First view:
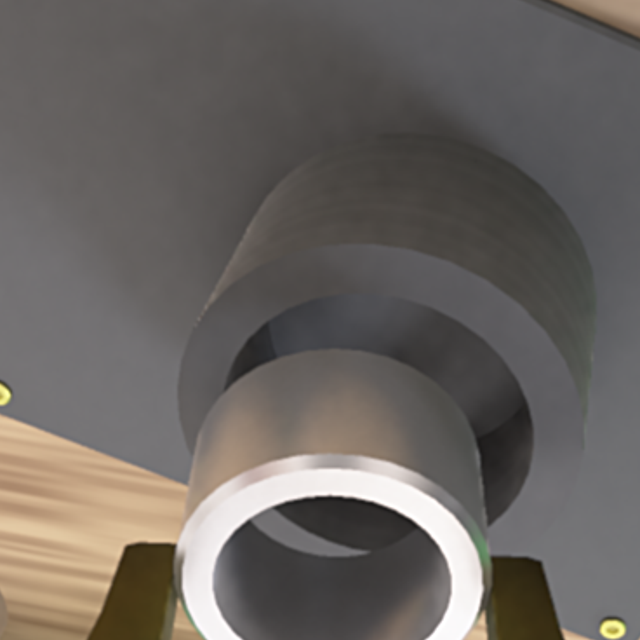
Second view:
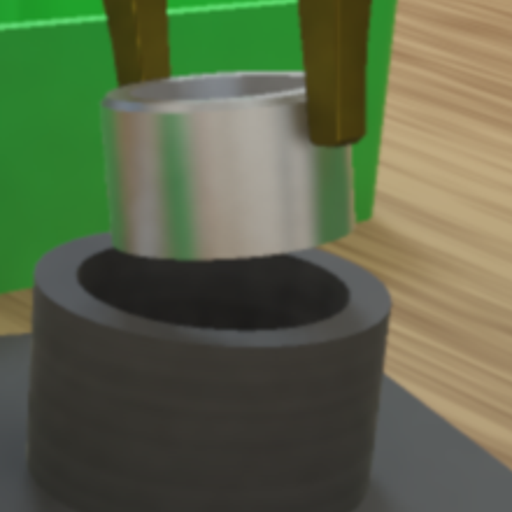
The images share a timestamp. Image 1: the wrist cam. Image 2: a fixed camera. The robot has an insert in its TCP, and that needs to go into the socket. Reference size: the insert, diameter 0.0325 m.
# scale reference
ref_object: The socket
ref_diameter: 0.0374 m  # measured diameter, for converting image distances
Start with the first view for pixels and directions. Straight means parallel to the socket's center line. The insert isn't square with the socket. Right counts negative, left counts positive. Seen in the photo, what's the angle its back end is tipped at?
-10°

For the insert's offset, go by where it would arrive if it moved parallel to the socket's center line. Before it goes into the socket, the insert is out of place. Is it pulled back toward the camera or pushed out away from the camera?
Pushed out

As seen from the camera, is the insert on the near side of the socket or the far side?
far

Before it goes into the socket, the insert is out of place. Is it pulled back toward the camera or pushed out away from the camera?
Pushed out

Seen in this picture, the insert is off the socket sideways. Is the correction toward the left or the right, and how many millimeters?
Toward the right, 3 mm

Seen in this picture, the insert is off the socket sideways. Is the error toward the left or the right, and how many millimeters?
Toward the left, 3 mm

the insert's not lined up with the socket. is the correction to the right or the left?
to the right

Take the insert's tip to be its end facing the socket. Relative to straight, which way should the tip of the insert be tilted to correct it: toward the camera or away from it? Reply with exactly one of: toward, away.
toward

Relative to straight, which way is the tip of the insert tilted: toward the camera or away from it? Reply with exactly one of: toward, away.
away

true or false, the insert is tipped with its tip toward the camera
false
